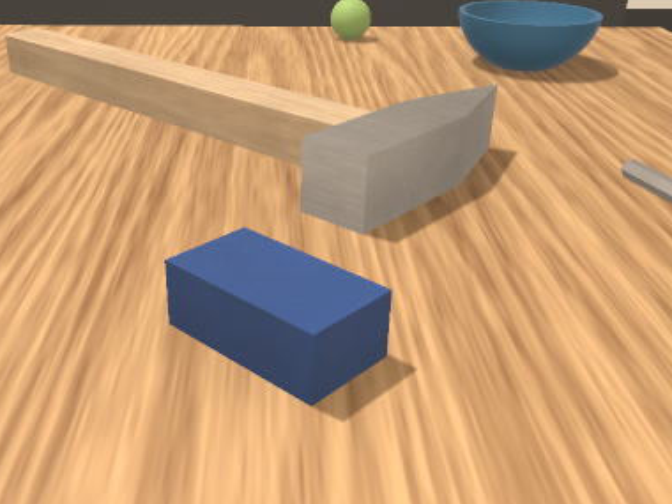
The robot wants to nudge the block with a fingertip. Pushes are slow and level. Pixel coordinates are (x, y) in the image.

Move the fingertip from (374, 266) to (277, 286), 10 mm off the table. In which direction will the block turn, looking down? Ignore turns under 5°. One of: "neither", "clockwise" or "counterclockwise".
counterclockwise
